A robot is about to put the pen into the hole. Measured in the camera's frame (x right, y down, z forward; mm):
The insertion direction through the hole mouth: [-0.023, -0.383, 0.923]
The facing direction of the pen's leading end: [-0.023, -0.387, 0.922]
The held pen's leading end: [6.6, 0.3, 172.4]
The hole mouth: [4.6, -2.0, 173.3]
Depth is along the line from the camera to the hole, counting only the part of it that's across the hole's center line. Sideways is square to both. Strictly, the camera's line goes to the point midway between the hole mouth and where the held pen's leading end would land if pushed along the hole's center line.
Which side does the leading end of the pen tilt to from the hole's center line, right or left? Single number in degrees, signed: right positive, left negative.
0.1

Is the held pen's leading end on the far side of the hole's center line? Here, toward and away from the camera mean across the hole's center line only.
yes

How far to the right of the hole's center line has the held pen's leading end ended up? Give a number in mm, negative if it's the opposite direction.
1.7

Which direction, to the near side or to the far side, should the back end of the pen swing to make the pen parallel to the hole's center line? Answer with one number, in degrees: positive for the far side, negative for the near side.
-0.2
